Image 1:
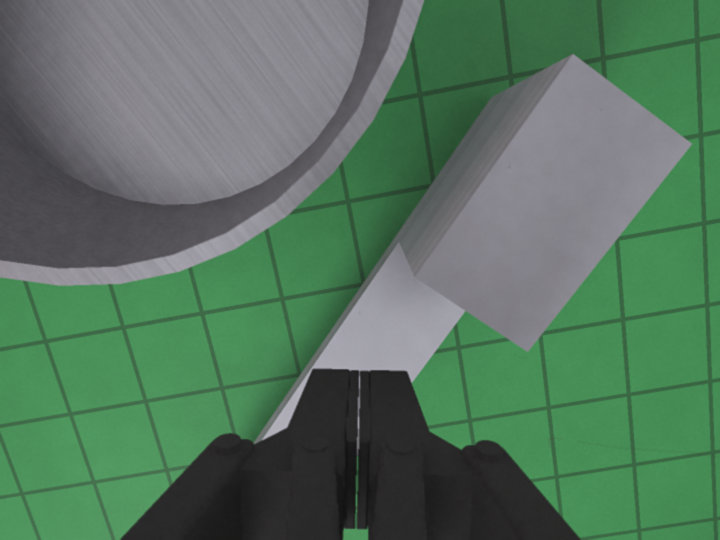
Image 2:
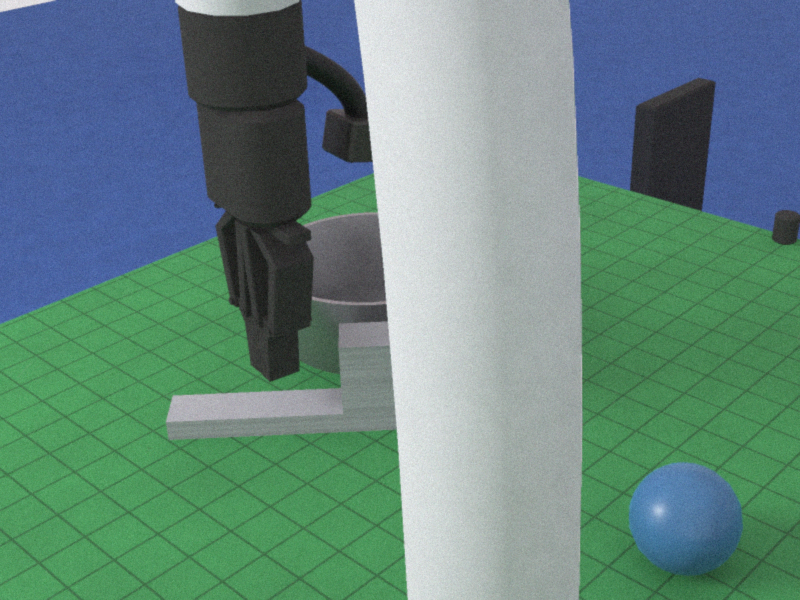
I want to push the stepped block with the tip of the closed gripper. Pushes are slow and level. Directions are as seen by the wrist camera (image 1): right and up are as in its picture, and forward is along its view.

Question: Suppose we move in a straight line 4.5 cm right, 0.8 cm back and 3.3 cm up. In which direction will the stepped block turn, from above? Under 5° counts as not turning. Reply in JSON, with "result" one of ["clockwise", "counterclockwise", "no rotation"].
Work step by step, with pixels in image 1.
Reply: The push goes from [358, 405] to [547, 275].
In image 1, it goes mostly right.
The center of mass is at [445, 273]. Projected to the push's height, it's at [454, 286].
The push's line passes below the center of mass.
Pushing right, below the center of mass, turns it counterclockwise.
Answer: {"result": "counterclockwise"}
